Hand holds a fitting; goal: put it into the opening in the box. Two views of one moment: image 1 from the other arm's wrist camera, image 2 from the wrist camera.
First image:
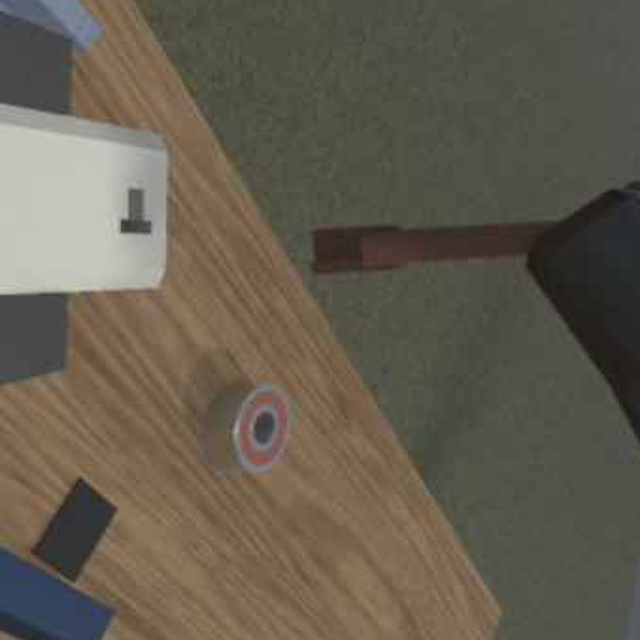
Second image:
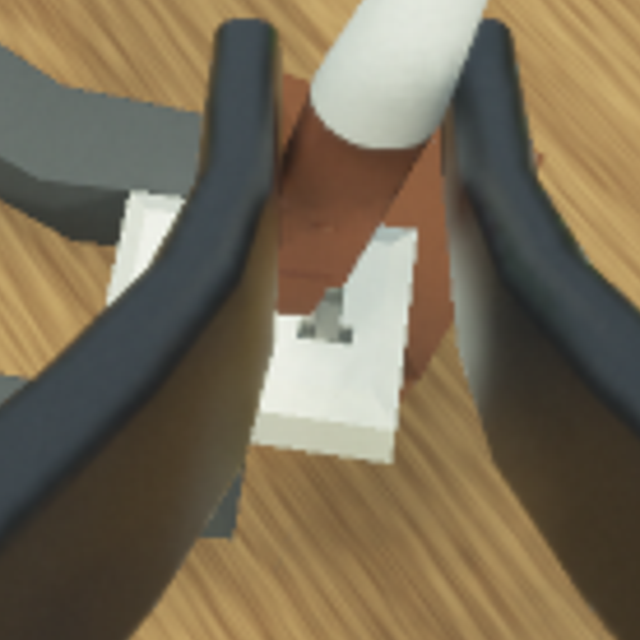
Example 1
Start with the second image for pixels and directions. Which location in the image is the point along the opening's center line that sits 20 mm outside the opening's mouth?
[327, 243]

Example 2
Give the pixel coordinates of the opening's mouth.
[328, 312]

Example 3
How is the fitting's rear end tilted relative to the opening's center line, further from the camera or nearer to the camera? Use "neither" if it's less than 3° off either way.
neither

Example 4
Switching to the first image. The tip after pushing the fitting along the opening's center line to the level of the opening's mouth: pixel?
[117, 249]

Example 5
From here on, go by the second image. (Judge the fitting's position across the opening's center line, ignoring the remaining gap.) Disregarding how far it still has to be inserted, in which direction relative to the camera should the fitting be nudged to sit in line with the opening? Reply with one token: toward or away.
away

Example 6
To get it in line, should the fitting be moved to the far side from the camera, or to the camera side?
To the far side from the camera, 4 mm.

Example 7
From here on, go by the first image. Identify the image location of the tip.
[316, 250]

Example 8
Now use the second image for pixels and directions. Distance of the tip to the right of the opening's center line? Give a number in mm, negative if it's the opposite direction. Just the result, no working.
-4

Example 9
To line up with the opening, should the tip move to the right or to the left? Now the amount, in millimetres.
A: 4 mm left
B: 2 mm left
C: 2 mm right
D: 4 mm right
D

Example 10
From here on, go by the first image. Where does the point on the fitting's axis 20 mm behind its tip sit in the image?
[506, 239]

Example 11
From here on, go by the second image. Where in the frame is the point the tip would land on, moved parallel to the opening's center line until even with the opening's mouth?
[289, 356]

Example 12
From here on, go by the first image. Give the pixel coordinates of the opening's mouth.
[136, 211]

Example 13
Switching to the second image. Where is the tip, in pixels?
[283, 286]

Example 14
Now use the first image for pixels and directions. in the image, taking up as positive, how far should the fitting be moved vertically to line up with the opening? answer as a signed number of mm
+4 mm
